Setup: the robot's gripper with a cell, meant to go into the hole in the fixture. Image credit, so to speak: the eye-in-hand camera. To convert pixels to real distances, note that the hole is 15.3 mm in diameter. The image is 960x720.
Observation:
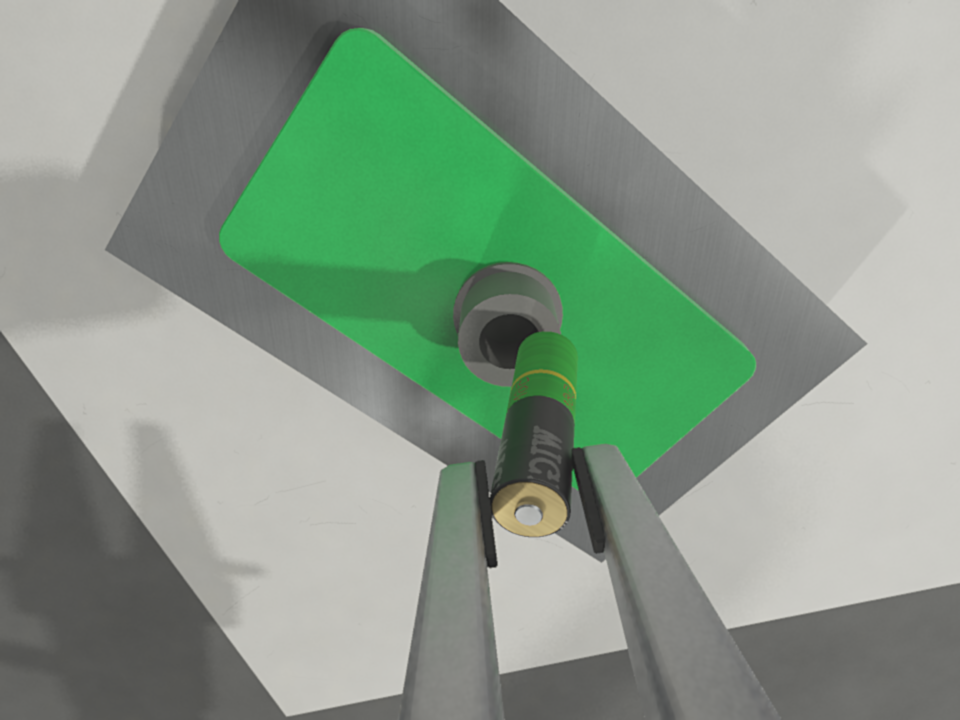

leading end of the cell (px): [547, 356]
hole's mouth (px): [509, 342]
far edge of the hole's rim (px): [513, 368]
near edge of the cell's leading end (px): [544, 330]
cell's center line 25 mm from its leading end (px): [539, 421]
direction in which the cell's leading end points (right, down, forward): [0.14, -0.53, 0.83]
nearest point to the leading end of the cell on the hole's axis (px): [510, 354]
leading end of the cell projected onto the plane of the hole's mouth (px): [545, 343]
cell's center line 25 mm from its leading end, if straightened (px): [558, 413]
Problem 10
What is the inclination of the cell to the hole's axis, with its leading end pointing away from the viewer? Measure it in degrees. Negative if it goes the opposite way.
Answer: -3.6
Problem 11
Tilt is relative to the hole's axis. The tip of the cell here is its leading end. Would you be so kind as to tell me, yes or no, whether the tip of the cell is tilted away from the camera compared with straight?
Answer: No
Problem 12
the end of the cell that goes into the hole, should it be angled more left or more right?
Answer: left
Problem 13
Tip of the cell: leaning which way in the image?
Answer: Right
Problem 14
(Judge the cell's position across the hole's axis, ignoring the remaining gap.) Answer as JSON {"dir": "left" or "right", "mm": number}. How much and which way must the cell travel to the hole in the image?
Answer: {"dir": "left", "mm": 8.7}
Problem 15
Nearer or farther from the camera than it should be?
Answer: farther
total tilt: 9.6 degrees
